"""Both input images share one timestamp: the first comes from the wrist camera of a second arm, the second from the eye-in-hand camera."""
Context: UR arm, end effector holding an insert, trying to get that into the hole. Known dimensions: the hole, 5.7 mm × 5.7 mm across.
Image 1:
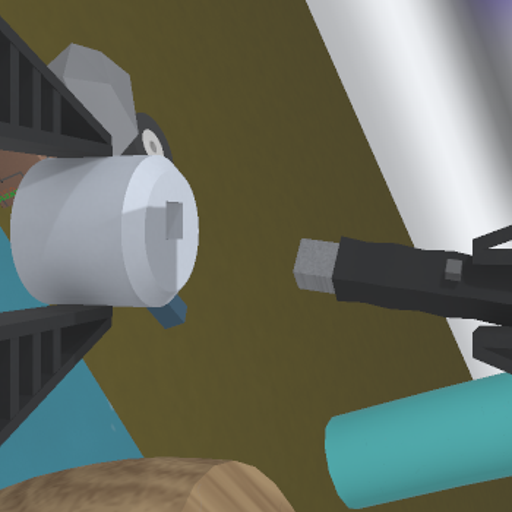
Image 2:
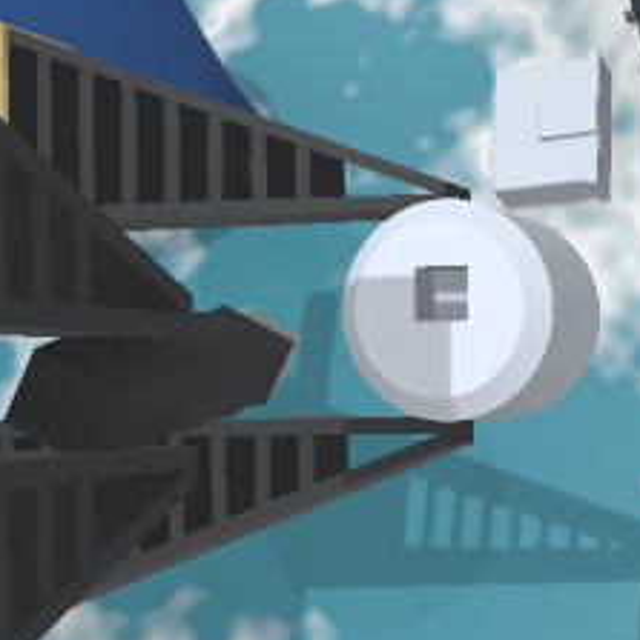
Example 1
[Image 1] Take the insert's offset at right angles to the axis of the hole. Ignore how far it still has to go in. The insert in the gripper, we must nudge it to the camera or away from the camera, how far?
Away from the camera, 8 mm.

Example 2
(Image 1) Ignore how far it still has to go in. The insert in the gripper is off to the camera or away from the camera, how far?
To the camera, 8 mm.

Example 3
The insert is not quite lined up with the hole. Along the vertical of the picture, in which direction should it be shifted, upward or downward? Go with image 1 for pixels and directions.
Upward

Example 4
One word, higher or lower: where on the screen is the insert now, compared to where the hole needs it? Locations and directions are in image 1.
lower

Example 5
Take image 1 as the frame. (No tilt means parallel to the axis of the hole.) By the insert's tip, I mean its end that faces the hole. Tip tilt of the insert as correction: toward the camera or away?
As correction, the tip should be tilted 4° away from the camera.

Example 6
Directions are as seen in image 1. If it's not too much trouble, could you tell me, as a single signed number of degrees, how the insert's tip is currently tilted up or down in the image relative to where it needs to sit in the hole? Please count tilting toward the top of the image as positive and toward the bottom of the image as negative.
+7°

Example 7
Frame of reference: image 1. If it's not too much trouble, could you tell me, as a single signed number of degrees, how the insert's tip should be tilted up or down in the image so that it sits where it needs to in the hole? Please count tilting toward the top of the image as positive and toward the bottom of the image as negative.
-7°
